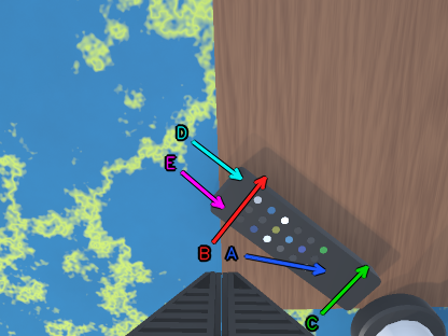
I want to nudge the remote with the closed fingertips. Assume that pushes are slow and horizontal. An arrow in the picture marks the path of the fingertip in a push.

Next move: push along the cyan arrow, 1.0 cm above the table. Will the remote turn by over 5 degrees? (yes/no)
no
